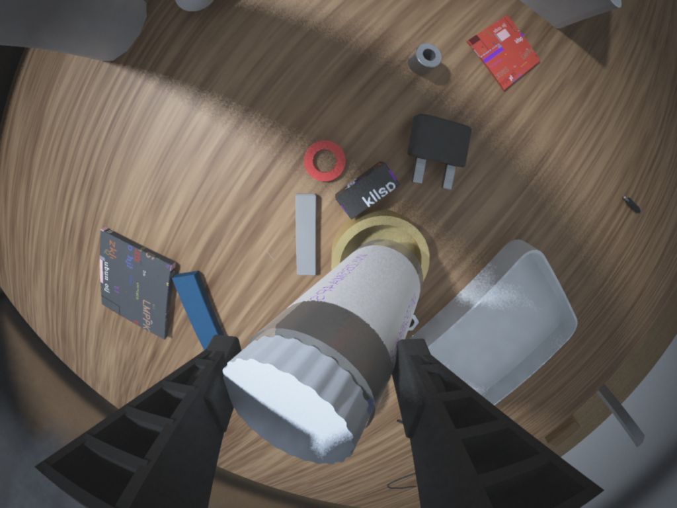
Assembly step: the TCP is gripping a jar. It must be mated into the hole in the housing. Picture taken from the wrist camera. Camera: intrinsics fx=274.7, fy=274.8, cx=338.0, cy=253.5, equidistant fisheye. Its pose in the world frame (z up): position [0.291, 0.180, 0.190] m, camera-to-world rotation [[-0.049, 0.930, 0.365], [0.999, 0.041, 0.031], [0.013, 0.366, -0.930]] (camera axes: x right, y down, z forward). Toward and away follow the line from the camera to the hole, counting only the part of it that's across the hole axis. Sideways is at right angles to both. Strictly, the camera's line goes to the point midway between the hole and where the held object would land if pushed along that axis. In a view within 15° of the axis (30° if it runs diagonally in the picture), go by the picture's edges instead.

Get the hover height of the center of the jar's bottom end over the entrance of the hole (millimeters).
16 mm
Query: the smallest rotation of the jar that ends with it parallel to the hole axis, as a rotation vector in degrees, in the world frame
[-24, 1, 0]
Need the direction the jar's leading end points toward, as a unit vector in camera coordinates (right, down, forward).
[0.40, -0.30, 0.87]
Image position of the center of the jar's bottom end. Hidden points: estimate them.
x=385, y=275
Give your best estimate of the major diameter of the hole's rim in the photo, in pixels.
82 px
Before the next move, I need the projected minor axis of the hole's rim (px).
74 px
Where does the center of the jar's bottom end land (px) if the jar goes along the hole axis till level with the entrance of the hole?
x=381, y=265
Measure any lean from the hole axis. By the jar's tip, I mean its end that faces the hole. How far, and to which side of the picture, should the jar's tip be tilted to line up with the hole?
21° to the left
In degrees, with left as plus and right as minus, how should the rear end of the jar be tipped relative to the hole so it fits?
-21°
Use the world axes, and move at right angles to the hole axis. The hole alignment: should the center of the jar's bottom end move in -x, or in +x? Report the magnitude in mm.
0 mm
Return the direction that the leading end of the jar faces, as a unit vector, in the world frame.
[0.02, 0.41, -0.91]
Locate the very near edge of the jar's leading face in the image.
x=375, y=242
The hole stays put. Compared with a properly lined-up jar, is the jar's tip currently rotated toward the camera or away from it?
The tip is rotated 12° away from the camera.
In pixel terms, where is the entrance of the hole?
x=381, y=265
